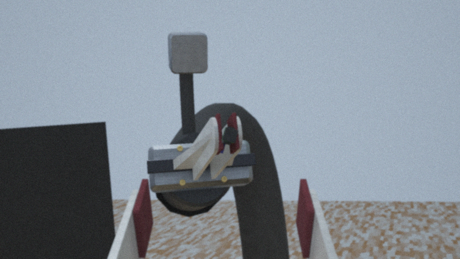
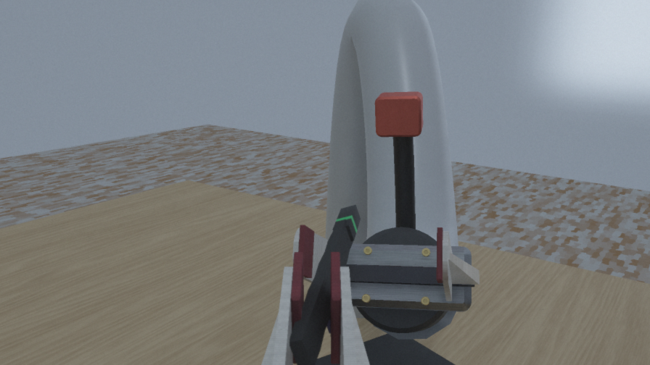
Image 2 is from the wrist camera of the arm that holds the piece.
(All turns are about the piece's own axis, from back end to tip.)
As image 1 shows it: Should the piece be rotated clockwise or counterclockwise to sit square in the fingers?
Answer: counterclockwise
